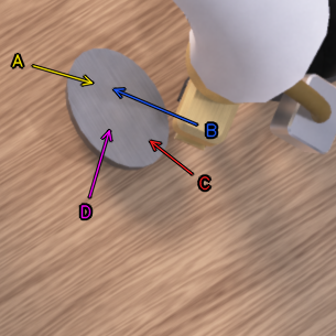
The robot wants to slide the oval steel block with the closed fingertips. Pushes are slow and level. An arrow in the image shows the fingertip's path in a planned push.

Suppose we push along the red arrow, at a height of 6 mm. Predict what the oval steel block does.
It slides along with almost no turn.
